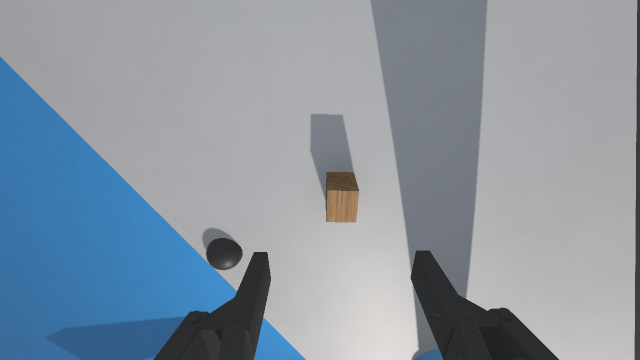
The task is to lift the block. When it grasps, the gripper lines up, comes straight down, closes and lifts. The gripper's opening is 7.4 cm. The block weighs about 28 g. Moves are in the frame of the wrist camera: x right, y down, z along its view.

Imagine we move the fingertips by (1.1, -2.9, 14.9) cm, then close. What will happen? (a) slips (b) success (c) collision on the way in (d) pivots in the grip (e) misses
b

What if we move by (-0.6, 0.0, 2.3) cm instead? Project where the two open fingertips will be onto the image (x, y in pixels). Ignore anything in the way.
(267, 253) and (389, 252)

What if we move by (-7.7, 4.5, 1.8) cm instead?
(143, 332) and (269, 331)

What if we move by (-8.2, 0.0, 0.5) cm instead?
(118, 263) and (256, 261)
